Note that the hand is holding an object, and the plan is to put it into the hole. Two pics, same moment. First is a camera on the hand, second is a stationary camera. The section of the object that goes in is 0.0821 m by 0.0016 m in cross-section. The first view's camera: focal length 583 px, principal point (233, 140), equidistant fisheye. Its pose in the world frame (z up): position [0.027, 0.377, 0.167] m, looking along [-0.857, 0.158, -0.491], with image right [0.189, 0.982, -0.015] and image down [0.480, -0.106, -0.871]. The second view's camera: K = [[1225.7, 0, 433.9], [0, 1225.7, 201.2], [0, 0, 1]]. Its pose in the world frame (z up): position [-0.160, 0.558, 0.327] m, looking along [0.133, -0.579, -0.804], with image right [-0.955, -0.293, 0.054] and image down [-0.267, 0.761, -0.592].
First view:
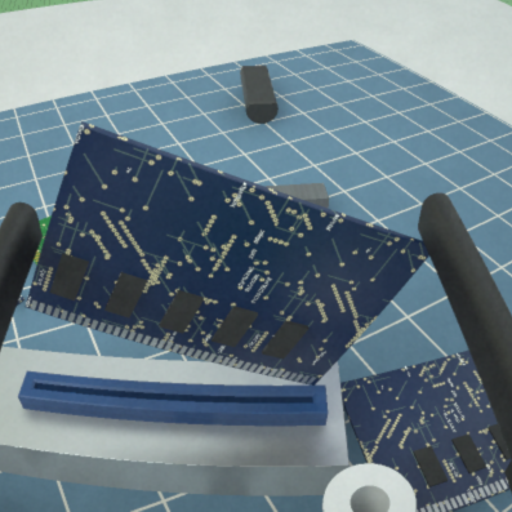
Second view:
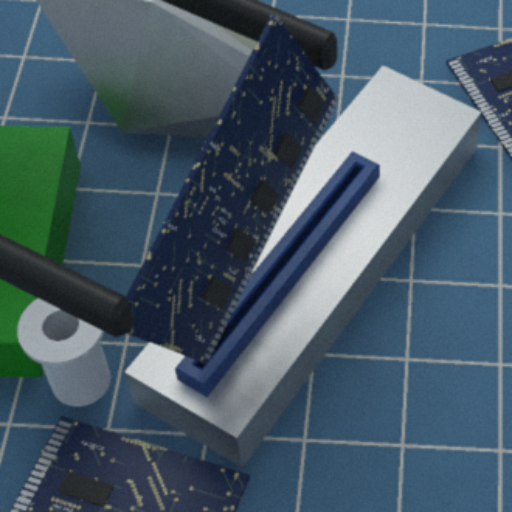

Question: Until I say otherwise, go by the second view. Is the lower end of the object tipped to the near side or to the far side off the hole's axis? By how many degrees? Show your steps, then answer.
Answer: Lower end at (271, 228)
50 mm back along its center line: (207, 177)
If it were straight, that would be at (261, 110)
The difference has a component of 50.1 px to the near side
At about 3.21 px/mm, that's 50.1 / 3.21 = 15.6 mm
Its rear end leans asin(15.6 / 50) = 18° that way, so its lower end points to the far side
Answer: Far side, 18 degrees
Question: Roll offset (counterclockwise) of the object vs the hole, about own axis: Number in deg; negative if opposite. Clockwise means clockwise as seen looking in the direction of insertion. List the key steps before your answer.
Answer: Across its lower end, its midline runs from (207, 357) to (333, 104)
Matched to the hole, that would run from (200, 353) to (340, 107)
So it's rolled about 3° counterclockwise
Answer: 3
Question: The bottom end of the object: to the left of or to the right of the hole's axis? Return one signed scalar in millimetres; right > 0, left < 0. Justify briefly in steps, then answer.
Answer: Lower end at (271, 228), hole at (283, 259)
Gap along the axis ≈ 20.8 mm
Pushed straight in, it lands at (275, 269)
Its miss has a component of 8.9 px left
Scale that way ≈ 3.46 px/mm
Offset = 8.9 / 3.46 = 2.6 mm
Answer: -2.6
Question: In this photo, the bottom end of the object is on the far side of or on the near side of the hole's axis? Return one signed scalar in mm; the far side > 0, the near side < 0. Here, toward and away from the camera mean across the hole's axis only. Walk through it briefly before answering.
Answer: The second view: lower end at (271, 228), hole at (283, 259)
The first view: lower end at (177, 351), hole at (168, 395)
Let g be the gap along the axis, d the offset away from the second view's camera, and s the offset to the right in the second view
s ≈ -2.6 mm
In the second view it looks 8.9 mm out along the axis: 0.56 g + 0.83 d + 0.01 s = 8.9
In the first view it looks 11.4 mm out along the axis: 0.59 g - 0.34 d + 0.74 s = 11.4
Solving: g = 20.7 mm, d = -3.2 mm
Answer: -3.2
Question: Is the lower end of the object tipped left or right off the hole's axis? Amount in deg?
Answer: Right, 16 degrees
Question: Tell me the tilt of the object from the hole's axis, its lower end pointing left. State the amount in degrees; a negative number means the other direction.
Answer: -16
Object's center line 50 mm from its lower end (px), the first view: (258, 219)
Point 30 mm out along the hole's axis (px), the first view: (158, 327)
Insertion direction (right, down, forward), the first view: [0.02, 0.87, 0.49]
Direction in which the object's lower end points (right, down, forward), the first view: [-0.40, 0.78, 0.48]
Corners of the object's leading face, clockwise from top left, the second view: (331, 103), (336, 105), (210, 358), (205, 355)
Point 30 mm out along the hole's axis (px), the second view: (278, 198)
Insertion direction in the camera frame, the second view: [-0.05, 0.59, 0.80]
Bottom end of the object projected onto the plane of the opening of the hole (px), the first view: (183, 396)
